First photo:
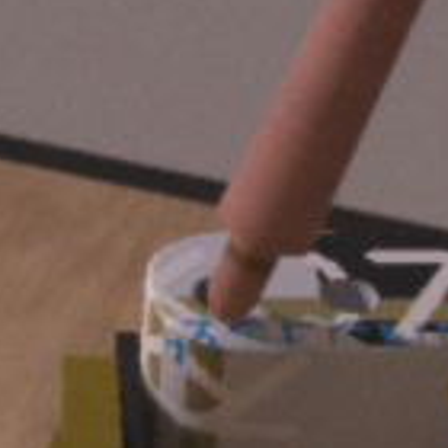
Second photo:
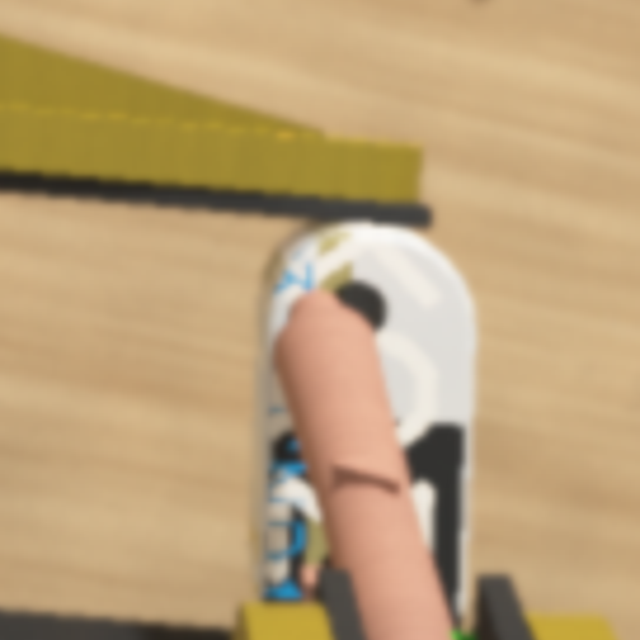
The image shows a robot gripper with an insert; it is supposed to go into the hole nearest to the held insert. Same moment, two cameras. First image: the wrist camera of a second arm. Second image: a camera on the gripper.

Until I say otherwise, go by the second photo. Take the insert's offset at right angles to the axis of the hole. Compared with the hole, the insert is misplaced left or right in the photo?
Left
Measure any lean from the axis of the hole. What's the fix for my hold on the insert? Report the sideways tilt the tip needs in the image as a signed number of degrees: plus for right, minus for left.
3°
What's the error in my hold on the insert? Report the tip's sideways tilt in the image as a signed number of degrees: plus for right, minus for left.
-3°
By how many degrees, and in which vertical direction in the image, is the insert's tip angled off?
19° up
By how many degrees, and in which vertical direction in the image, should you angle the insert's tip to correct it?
19° down
